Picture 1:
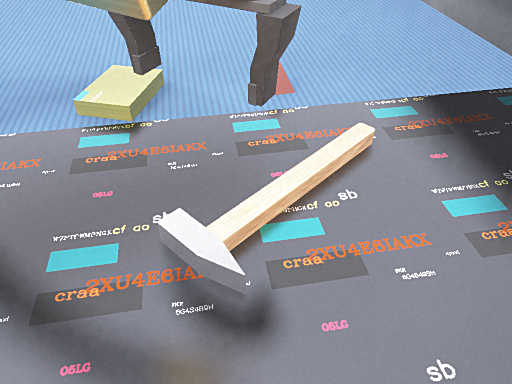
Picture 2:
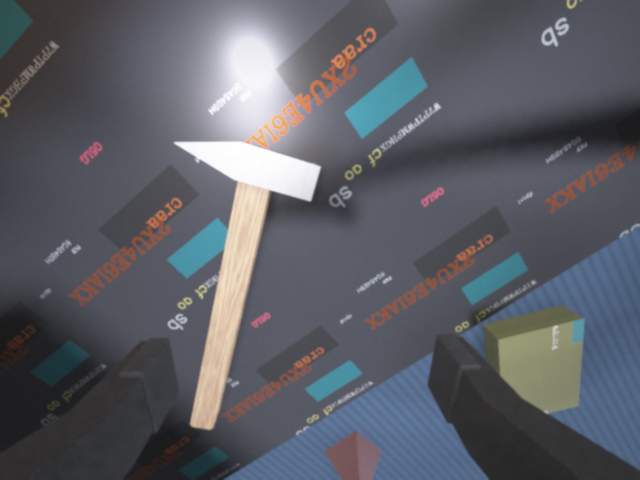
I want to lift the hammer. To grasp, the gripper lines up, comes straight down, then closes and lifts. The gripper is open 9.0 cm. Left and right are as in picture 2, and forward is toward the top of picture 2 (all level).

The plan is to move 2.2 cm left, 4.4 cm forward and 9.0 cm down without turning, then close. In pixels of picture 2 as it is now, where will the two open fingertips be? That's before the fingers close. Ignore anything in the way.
[197, 197] and [341, 199]

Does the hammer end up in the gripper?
No.
